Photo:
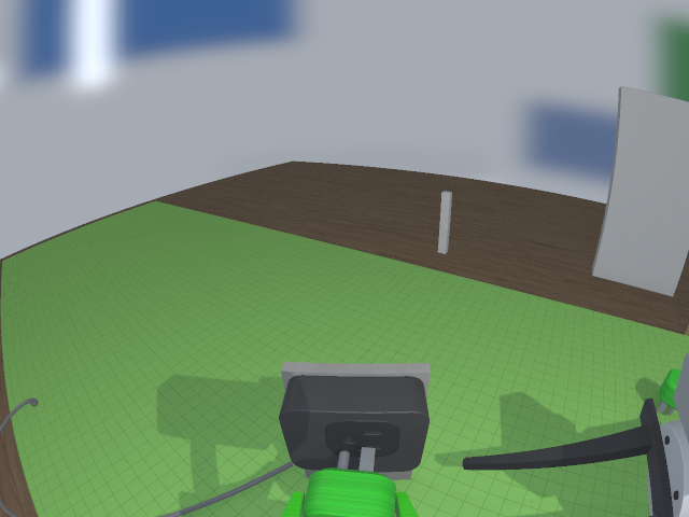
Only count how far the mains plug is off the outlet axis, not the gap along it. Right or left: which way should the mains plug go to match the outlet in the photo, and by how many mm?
Right, 2.2 mm

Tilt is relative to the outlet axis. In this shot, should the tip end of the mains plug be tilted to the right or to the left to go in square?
It should be tilted to the left.

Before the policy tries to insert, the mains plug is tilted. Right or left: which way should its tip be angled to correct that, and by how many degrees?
Left, 4 degrees

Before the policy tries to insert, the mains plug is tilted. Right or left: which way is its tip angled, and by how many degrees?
Right, 4 degrees

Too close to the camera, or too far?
Too far.
